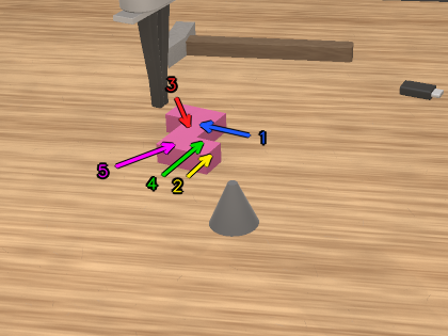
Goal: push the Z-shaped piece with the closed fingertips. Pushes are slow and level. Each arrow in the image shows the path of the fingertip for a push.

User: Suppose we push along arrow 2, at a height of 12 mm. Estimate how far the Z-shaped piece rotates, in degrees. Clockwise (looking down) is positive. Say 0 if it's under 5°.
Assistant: -12
